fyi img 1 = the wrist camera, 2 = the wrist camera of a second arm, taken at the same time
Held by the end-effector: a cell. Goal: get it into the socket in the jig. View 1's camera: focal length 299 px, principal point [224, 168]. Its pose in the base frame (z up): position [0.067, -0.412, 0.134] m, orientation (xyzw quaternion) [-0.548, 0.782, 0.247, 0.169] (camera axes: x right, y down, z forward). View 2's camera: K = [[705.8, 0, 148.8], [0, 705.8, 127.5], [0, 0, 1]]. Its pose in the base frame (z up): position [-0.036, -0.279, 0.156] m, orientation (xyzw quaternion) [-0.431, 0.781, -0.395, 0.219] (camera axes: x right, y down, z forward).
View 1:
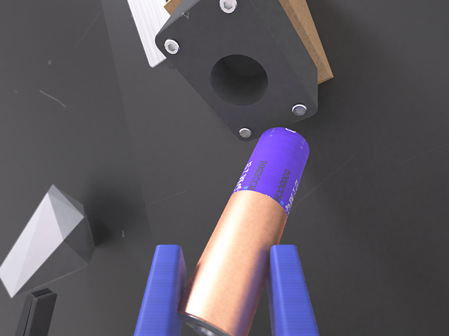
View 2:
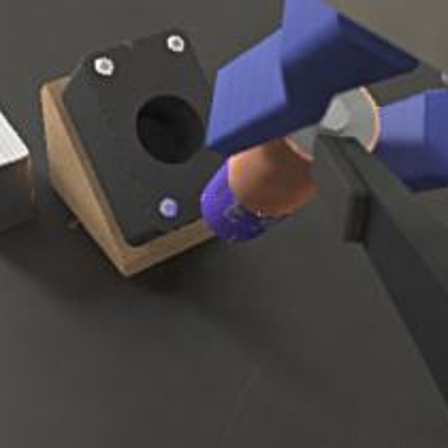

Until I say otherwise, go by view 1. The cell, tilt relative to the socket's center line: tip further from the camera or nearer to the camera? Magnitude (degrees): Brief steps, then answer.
If it were straight, the cell would be seen about 45° from end-on
It's seen about 46° from end-on
Its rear end leans 46 - 45 = 1° further from the camera, so its tip points nearer to the camera
So: 1° nearer
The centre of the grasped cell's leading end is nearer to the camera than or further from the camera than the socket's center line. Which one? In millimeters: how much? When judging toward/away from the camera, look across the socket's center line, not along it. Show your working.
View 1: tip at [284, 146], socket at [238, 81]
View 2: tip at [235, 207], socket at [170, 128]
Let g be the gap along the axis, d the offset away from view 1's camera, and s the offset to the right in view 1
s ≈ 19.7 mm
In view 1 it looks 16.8 mm out along the axis: 0.57 g + 0.81 d - 0.14 s = 16.8
In view 2 it looks -0.4 mm out along the axis: 0.47 g - 0.75 d + 0.46 s = -0.4
Solving: g = 8.7 mm, d = 18.0 mm
So: 18.0 mm further
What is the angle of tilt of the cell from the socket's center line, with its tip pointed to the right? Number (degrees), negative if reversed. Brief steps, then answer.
Tip at [284, 146]
50 mm back along its center line: [231, 272]
If it were straight, that would be at [270, 282]
The difference has a component of 39.2 px to the left
At about 3.87 px/mm, that's 39.2 / 3.87 = 10.1 mm
Its rear end leans asin(10.1 / 50) = 12° that way, so its tip points to the right
So: 12
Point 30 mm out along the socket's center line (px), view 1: [220, 143]
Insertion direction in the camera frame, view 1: [0.20, -0.75, 0.63]
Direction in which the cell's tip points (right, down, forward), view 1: [0.39, -0.72, 0.58]
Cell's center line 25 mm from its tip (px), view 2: [263, 180]
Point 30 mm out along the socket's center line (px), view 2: [216, 89]
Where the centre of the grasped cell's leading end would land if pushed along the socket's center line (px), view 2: [221, 214]
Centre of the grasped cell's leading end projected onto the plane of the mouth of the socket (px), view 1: [285, 130]
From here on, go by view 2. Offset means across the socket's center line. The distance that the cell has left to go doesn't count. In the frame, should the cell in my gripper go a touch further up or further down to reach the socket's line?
up
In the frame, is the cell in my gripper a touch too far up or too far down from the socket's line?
down
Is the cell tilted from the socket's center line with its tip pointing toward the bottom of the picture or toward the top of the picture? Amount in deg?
1° down
